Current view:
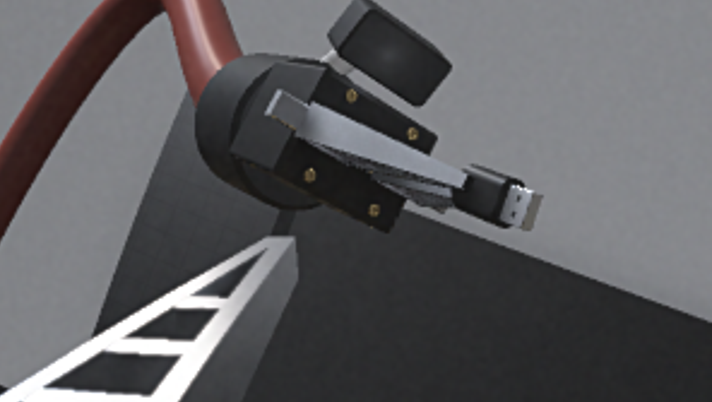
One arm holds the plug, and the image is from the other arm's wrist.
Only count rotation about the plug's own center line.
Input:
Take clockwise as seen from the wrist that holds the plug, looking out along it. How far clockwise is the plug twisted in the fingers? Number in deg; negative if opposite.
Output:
+10.8
